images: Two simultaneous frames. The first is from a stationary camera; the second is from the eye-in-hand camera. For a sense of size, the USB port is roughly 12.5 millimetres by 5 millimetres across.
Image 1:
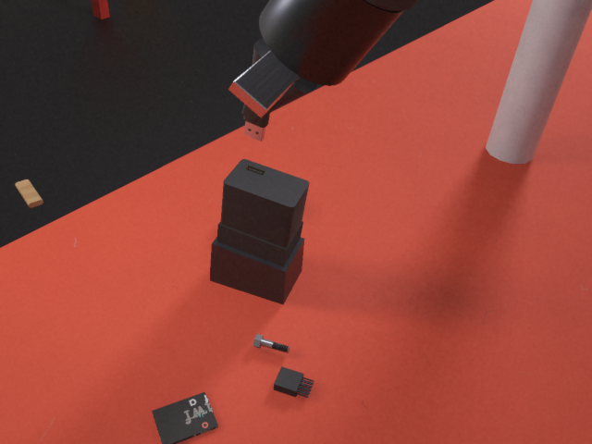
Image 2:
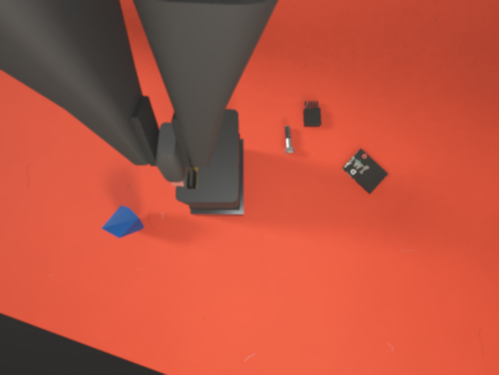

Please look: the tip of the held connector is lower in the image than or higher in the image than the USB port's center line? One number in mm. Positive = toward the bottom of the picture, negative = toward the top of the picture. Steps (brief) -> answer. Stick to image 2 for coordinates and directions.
Leading end at (179,171), USB port at (192,176)
Gap along the axis ≈ 25.1 mm
Pushed straight in, it lands at (192,182)
Its miss has a component of 6.3 px toward the bottom of the picture
Scale that way ≈ 1.99 px/mm
Offset = 6.3 / 1.99 = 3.2 mm
=> +3.2

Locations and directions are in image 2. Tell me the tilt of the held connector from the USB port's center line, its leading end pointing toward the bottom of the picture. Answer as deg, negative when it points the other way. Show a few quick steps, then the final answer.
Leading end at (179,171)
30 mm back along its center line: (168,141)
If it were straight, that would be at (153,147)
The difference has a component of 6.3 px toward the top of the picture
At about 3.45 px/mm, that's 6.3 / 3.45 = 1.8 mm
Its tail end leans asin(1.8 / 30) = 3° that way, so its leading end points toward the bottom of the picture
=> +3

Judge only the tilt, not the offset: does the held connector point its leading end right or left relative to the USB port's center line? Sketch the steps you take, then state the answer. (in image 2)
Leading end at (179,171)
30 mm back along its center line: (168,141)
If it were straight, that would be at (153,147)
The difference has a component of 14.3 px right
At about 3.62 px/mm, that's 14.3 / 3.62 = 4.0 mm
Its tail end leans asin(4.0 / 30) = 8° that way, so its leading end points left
=> Left

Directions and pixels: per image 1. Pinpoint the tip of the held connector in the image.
(254,136)

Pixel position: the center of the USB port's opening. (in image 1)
(255,170)

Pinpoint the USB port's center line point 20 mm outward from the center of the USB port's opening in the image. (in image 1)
(258,144)

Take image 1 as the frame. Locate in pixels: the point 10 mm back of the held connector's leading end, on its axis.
(255,124)

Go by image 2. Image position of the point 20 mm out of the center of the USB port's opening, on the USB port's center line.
(183,166)

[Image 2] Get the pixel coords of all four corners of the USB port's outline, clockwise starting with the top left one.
(187,164), (198,164), (197,188), (186,188)

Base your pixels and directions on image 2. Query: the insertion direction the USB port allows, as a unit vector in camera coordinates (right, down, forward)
[-0.02, 0.17, 0.98]

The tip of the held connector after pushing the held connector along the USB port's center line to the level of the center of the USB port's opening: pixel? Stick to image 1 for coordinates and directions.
(250,168)

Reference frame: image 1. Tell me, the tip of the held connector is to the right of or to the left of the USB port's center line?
Left

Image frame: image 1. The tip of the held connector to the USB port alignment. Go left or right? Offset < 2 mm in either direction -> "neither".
Right
